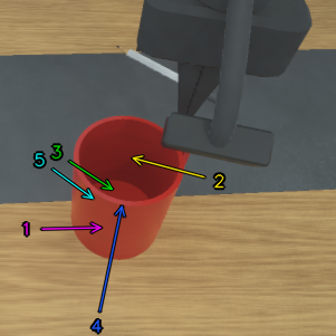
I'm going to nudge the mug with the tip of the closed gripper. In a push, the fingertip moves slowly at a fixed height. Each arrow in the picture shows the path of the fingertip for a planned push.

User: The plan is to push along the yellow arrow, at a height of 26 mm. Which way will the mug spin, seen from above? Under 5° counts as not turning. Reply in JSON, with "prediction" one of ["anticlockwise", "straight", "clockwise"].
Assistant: {"prediction": "anticlockwise"}
